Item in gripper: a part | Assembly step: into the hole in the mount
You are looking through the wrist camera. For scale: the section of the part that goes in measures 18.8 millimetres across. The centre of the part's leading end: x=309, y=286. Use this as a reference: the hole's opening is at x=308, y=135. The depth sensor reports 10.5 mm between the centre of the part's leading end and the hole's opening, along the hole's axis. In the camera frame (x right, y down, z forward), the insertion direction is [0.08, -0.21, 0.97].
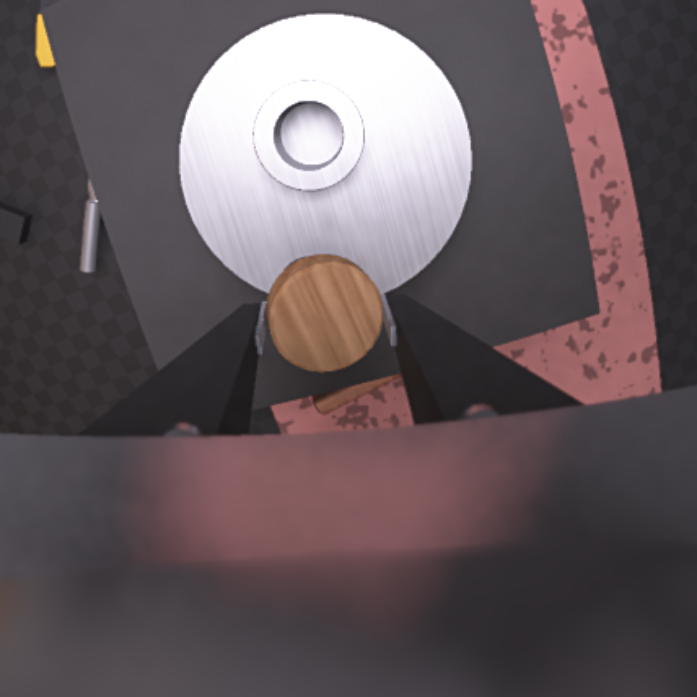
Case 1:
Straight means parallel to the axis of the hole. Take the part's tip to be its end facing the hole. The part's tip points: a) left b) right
a
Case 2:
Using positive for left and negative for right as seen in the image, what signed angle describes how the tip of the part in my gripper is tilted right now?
13°
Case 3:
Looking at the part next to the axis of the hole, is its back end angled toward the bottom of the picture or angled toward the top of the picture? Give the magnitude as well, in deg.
Down, 2°
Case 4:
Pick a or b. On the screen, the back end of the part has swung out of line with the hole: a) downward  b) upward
a
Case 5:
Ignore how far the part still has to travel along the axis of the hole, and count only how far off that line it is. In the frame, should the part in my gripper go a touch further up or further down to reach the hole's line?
up
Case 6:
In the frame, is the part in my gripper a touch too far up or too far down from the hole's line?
down
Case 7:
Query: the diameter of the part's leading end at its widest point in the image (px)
64 px
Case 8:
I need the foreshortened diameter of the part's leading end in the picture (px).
59 px
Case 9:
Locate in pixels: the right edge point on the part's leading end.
x=340, y=285
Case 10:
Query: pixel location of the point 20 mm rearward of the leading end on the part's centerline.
x=324, y=313
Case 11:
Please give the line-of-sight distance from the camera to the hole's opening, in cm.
16.0 cm
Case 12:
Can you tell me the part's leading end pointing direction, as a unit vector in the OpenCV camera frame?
[-0.14, -0.25, 0.96]
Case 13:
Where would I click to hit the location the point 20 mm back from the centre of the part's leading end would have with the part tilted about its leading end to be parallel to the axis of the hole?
x=305, y=310
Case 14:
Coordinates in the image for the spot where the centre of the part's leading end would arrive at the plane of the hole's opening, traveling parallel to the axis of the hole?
x=310, y=276
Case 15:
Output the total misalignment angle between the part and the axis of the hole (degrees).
13°
